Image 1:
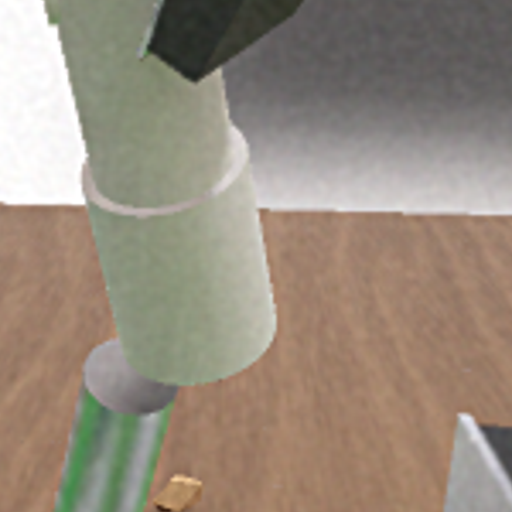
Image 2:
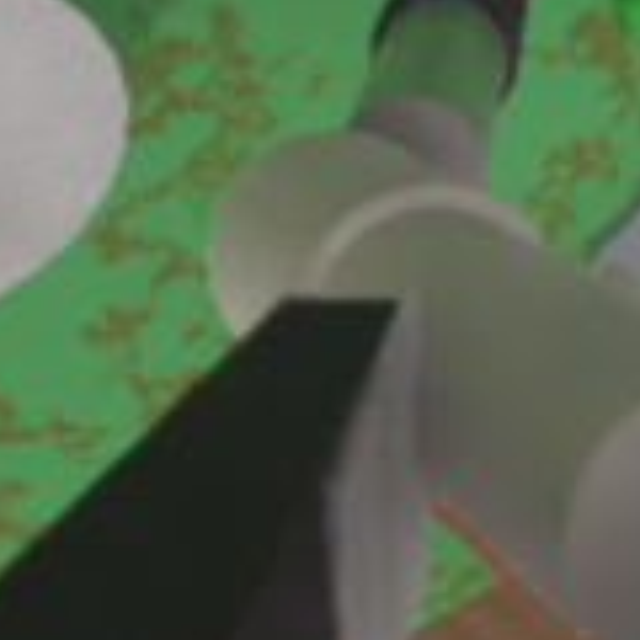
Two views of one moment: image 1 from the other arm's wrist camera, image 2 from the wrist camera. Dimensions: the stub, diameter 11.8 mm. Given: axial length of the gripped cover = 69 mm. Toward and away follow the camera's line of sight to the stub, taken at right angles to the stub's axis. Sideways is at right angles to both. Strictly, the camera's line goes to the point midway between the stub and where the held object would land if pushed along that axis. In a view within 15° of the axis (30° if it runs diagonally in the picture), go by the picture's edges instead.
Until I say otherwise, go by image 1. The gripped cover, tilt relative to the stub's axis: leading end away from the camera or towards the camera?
towards

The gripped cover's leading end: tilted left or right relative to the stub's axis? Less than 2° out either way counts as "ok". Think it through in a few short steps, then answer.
Leading end at (198, 333)
30 mm back along its center line: (154, 122)
If it were straight, that would be at (250, 152)
The difference has a component of 100.5 px left
At about 9.58 px/mm, that's 100.5 / 9.58 = 10.5 mm
Its tail end leans asin(10.5 / 30) = 20° that way, so its leading end points right
Answer: right
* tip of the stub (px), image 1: (131, 376)
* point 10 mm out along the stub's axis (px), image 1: (144, 324)
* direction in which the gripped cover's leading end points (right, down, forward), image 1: [0.25, 0.70, 0.67]
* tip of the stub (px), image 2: (409, 171)
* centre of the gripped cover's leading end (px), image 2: (330, 252)
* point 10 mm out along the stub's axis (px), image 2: (399, 204)
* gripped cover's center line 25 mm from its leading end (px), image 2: (433, 327)
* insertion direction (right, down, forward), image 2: [-0.07, -0.32, 0.94]
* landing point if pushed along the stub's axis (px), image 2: (343, 218)
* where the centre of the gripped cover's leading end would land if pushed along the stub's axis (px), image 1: (184, 382)

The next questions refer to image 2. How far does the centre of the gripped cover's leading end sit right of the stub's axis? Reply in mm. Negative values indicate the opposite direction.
-3.5

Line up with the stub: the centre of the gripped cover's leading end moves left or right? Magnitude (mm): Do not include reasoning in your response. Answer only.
3.5 mm right

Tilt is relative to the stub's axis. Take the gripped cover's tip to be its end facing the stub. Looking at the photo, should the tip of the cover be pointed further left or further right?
It should be pointed further right.

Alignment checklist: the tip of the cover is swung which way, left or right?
left
